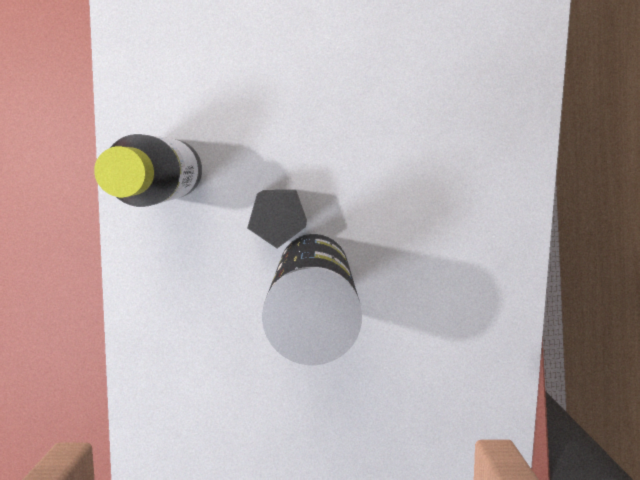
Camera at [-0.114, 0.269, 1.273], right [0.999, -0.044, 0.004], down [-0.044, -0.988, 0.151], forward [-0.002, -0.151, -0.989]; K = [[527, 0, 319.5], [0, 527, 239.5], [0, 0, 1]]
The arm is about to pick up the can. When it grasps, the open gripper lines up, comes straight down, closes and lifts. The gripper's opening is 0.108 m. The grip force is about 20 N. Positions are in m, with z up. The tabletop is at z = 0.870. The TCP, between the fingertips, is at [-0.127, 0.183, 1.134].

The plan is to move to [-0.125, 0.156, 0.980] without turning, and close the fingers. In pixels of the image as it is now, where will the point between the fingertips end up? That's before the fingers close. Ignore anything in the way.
[306, 357]

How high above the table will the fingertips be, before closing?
0.110 m

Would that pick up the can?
No

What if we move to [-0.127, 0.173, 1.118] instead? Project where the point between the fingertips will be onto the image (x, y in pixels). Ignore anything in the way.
[289, 467]

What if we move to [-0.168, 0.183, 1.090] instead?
[181, 402]
